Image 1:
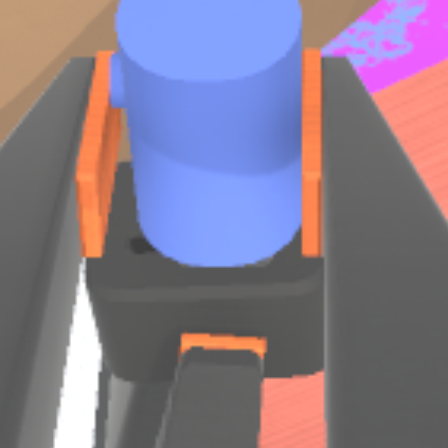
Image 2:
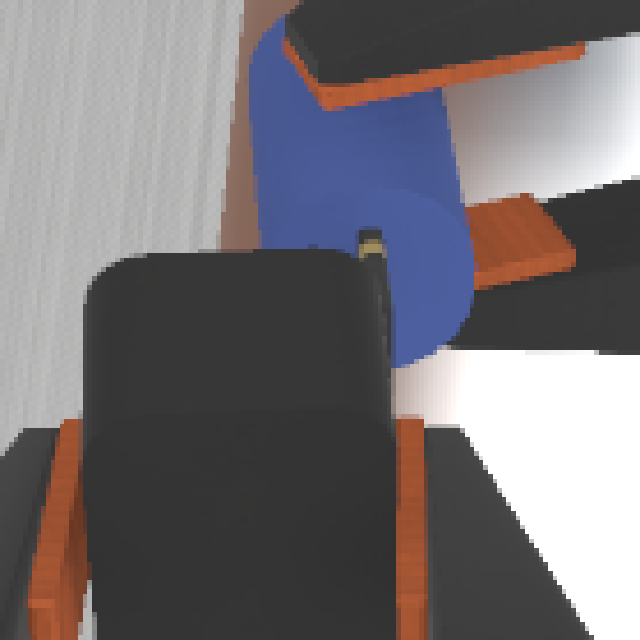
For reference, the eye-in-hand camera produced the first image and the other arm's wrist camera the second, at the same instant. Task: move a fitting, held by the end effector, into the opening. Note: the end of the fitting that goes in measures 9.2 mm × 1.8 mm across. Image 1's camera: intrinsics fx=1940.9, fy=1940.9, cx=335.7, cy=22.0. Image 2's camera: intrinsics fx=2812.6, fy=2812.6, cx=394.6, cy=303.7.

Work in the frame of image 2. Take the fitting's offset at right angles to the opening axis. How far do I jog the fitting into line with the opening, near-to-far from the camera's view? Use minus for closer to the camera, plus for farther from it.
-6.3 mm

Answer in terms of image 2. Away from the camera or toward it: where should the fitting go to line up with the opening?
Toward it

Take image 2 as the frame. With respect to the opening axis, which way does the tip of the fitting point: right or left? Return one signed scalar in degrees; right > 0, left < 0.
1

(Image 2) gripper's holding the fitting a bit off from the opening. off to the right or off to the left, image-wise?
to the right

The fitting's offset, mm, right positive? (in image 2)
7.0 mm

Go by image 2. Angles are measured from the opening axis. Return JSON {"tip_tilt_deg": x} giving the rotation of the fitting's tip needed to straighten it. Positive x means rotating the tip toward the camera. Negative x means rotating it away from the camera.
{"tip_tilt_deg": -3}

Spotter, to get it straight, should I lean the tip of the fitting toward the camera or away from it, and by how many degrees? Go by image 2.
Away from the camera, 3°
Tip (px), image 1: x=224, y=259
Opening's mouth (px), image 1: x=175, y=240
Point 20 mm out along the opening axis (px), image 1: x=153, y=116
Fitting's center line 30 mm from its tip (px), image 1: x=211, y=53
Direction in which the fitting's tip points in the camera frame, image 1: [0.00, 0.69, 0.72]
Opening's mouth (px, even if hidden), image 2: x=274, y=357
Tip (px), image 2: x=380, y=358
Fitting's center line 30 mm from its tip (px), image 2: x=347, y=119
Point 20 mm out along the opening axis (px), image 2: x=262, y=172
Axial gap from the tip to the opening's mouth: 6.4 mm
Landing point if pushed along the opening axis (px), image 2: x=387, y=421
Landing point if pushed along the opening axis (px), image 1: x=230, y=297
